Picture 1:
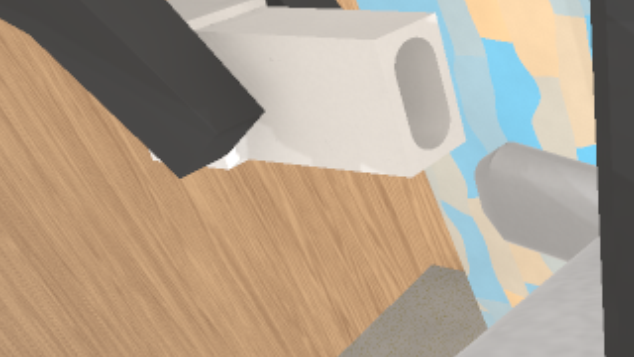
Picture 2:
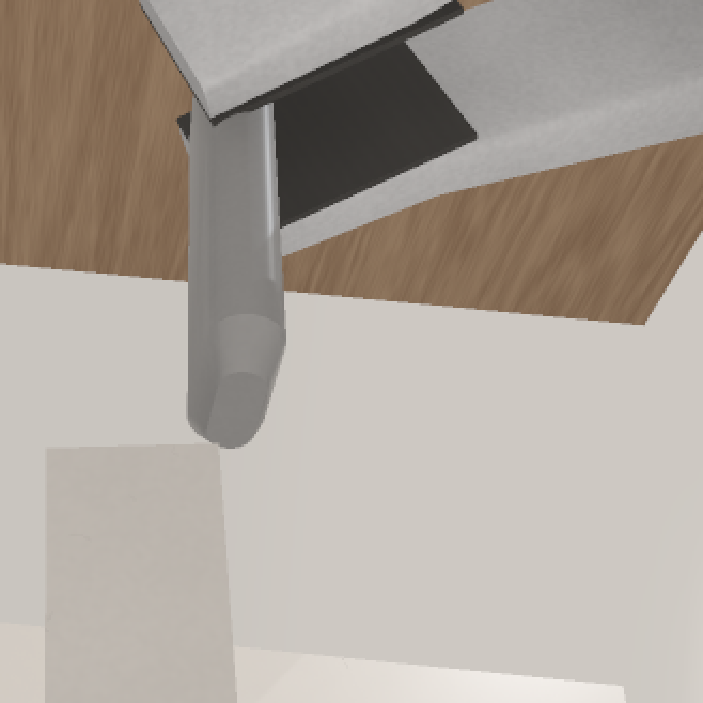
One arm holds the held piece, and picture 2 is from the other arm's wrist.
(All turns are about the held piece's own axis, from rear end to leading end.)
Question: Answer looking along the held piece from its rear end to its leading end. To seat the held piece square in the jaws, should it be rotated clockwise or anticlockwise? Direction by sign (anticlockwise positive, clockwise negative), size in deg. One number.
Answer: -22

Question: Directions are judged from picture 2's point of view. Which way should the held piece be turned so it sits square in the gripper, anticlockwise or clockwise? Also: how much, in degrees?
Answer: Anticlockwise, 22°

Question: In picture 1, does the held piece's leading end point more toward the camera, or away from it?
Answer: Away

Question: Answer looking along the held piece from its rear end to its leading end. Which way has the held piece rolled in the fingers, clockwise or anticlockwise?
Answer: Anticlockwise
